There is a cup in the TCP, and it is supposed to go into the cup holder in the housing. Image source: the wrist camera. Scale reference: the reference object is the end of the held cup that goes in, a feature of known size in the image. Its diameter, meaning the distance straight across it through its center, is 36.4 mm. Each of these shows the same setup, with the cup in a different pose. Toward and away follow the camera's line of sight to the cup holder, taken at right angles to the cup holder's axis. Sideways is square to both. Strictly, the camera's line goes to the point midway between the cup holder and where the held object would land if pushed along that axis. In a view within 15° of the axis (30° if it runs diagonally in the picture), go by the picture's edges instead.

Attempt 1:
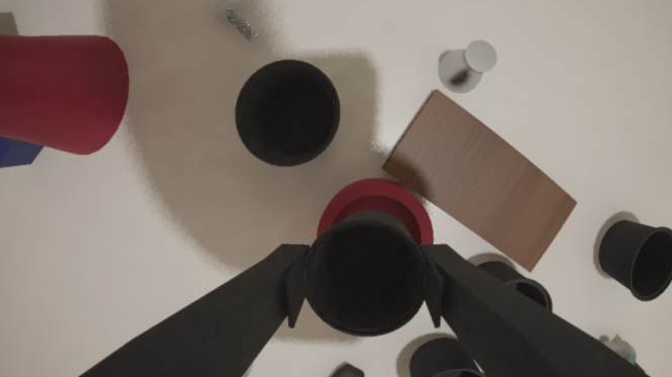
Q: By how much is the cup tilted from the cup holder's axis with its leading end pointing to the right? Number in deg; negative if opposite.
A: 5
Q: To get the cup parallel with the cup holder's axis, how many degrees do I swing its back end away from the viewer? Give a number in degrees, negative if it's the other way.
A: 1
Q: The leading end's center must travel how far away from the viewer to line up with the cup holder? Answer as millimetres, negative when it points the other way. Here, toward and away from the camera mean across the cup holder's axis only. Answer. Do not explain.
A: -2.2
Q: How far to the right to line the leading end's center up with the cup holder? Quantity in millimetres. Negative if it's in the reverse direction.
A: 2.2
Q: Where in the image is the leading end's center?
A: (371, 251)

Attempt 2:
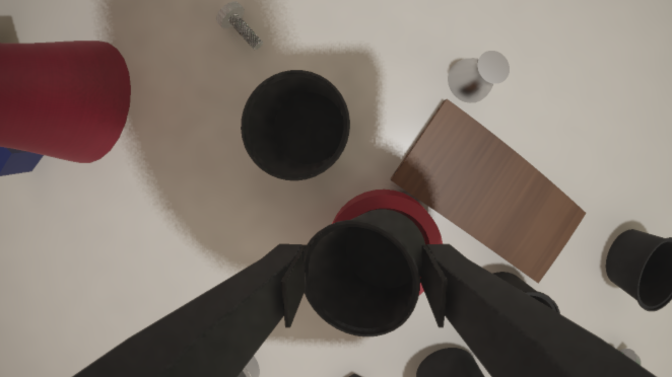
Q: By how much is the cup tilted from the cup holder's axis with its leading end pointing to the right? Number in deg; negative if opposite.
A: 18
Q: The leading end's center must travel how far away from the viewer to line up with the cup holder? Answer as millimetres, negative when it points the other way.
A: 3.5
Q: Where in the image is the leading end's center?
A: (384, 250)

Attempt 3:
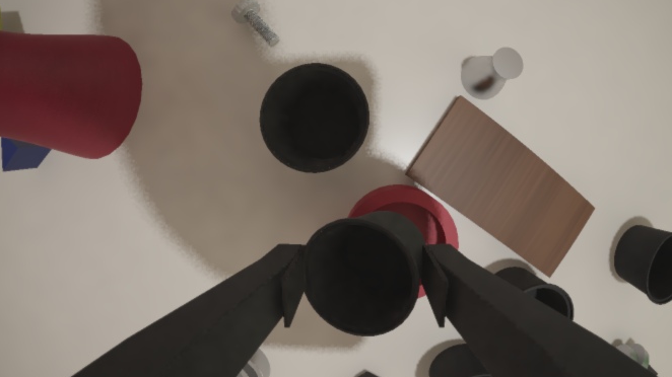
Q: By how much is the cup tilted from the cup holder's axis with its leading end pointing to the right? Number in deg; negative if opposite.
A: 19
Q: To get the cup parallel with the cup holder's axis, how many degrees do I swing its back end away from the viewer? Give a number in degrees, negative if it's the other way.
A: 6
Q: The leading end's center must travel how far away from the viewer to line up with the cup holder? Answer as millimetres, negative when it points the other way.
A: 2.1
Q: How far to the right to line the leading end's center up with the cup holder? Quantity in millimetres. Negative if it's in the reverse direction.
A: 7.1
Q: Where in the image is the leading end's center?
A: (385, 252)

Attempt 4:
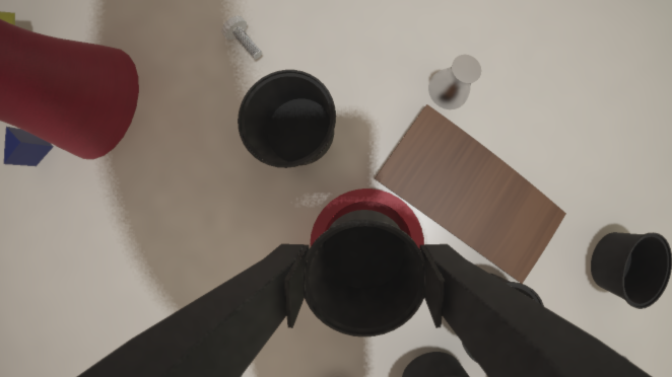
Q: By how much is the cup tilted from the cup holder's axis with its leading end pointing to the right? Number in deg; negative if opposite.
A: 0
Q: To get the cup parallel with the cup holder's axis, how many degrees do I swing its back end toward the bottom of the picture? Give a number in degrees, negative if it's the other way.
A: -7
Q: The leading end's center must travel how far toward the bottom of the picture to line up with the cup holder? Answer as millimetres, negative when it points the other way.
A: -0.4
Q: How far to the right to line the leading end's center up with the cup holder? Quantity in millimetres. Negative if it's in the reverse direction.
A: 1.4
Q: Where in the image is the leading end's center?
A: (364, 251)

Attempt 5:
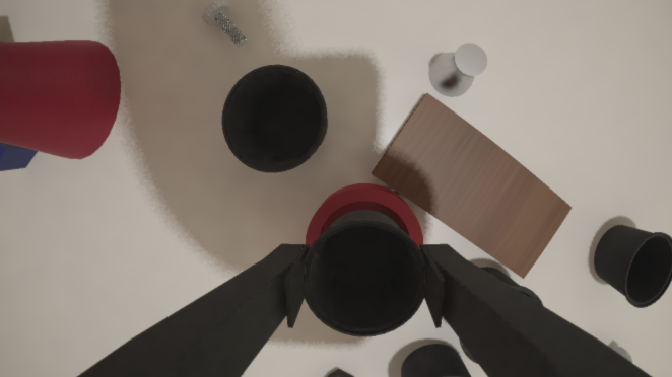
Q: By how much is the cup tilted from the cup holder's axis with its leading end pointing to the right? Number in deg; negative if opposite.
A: 0
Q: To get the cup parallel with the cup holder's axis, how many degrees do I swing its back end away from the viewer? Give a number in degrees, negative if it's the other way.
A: 0
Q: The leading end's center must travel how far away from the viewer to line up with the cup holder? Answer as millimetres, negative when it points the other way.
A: 0.0
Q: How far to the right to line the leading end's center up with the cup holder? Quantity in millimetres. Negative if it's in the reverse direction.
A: 0.0
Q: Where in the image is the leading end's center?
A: (364, 251)

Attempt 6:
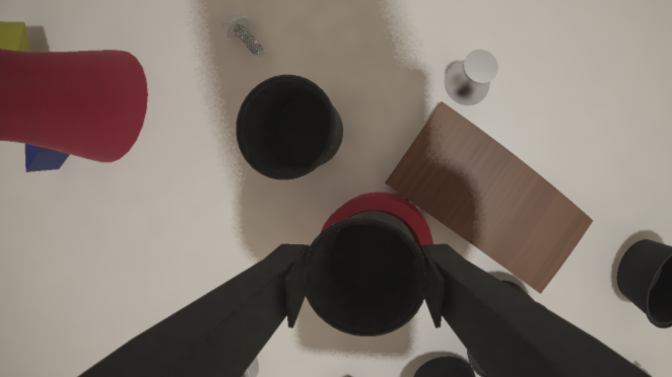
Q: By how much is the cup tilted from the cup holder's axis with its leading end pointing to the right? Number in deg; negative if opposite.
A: 0
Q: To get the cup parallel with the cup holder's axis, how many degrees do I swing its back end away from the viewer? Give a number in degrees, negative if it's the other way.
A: 0
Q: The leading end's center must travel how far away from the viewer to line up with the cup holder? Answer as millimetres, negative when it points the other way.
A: 2.9
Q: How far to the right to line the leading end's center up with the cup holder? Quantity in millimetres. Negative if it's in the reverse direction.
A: 1.1
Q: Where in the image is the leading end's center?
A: (373, 252)

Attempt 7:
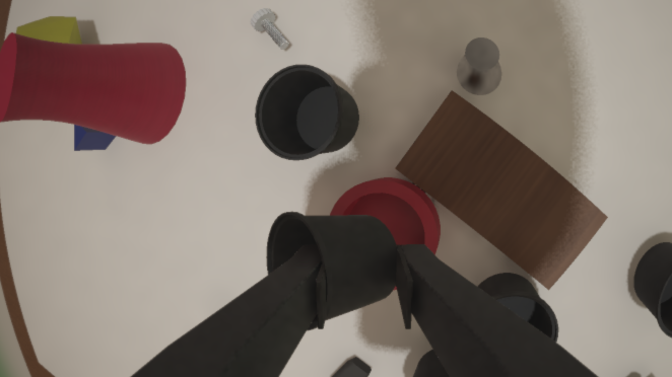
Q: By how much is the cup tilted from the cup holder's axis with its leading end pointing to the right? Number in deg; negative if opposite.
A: 33
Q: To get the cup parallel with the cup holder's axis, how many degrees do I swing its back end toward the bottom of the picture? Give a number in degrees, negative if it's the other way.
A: 3
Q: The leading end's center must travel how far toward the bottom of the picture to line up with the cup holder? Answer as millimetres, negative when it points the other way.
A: -4.4
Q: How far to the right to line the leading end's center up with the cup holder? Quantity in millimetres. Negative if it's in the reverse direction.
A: 0.4
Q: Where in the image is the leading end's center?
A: (367, 258)

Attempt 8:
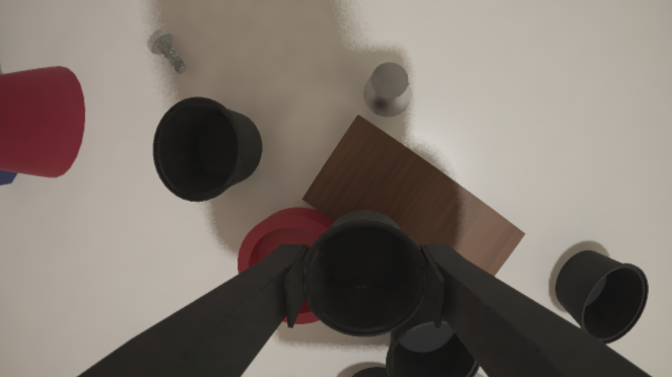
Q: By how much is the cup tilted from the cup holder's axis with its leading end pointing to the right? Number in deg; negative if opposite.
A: -2
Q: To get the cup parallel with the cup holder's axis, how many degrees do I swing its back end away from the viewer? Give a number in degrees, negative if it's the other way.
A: 1
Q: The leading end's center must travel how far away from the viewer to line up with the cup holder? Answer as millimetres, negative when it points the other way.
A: 23.2
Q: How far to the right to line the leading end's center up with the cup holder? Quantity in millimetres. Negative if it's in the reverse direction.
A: -25.6
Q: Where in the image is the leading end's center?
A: (364, 251)
